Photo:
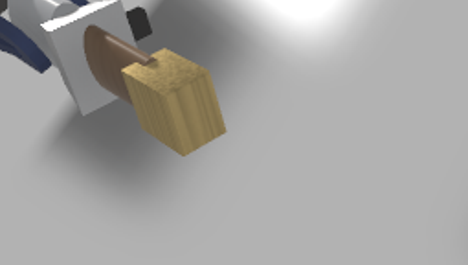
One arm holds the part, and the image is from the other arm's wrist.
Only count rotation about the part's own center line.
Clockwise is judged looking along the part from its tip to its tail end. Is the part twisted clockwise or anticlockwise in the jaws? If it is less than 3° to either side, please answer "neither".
clockwise
